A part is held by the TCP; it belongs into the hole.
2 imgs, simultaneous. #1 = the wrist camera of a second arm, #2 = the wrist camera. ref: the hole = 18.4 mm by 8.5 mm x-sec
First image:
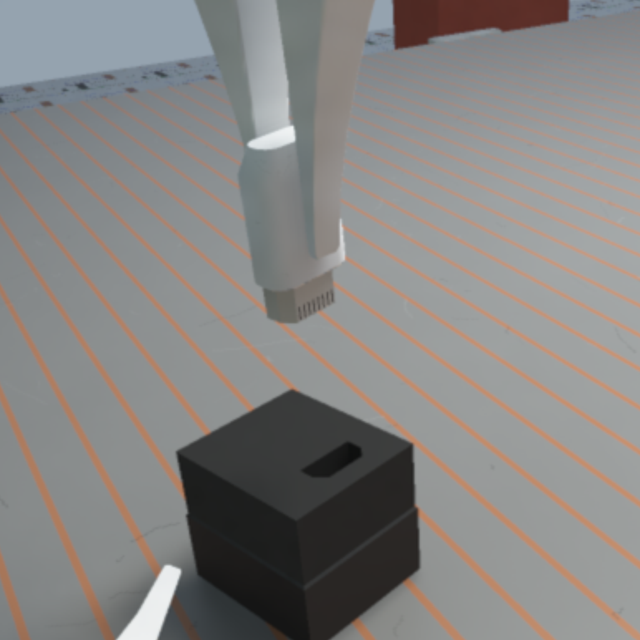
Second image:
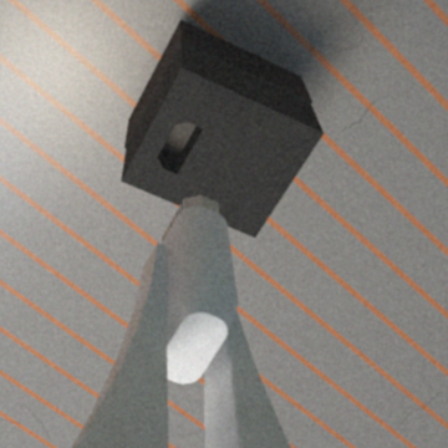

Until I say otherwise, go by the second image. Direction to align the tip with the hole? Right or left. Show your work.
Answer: Tip at (187, 224), hole at (178, 146)
Gap along the axis ≈ 47.4 mm
Pushed straight in, it lands at (185, 133)
Its miss has a component of 7.0 px right
Scale that way ≈ 3.18 px/mm
Offset = 7.0 / 3.18 = 2.2 mm
Answer: left
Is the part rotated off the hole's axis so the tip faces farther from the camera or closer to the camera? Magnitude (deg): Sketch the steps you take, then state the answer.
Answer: If it were straight, the part would be seen about 36° from end-on
It's seen about 33° from end-on
Its back end leans 36 - 33 = 3° closer to the camera, so its tip points farther from the camera
Answer: farther, 3°
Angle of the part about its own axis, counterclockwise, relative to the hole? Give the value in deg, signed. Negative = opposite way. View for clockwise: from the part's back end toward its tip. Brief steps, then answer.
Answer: Across its tip, its midline runs from (172, 218) to (201, 230)
Matched to the hole, that would run from (172, 218) to (201, 230)
So it's rolled about 0°
Answer: 0
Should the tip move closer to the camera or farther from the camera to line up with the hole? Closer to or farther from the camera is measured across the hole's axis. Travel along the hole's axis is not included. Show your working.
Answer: The second image: tip at (187, 224), hole at (178, 146)
The first image: tip at (305, 308), hole at (335, 461)
Let g be the gap along the axis, d the offset away from the second image's camera, and s the offset to the right in the second image
s ≈ 2.2 mm
In the second image it looks 19.0 mm out along the axis: 0.49 g + 0.87 d - 0.01 s = 19.0
In the first image it looks 37.3 mm out along the axis: 0.83 g + 0.52 d + 0.2 s = 37.3
Solving: g = 47.5 mm, d = -4.9 mm
Answer: farther
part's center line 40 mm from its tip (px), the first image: (284, 146)
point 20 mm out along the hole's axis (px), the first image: (329, 397)
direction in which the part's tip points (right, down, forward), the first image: [0.07, 0.83, 0.55]
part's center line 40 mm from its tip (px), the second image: (191, 341)
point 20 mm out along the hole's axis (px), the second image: (178, 180)
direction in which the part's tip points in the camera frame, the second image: [0.00, -0.34, 0.94]
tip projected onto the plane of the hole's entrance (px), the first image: (322, 469)
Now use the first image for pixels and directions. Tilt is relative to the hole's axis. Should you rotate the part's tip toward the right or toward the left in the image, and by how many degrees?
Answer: Toward the left, 2°
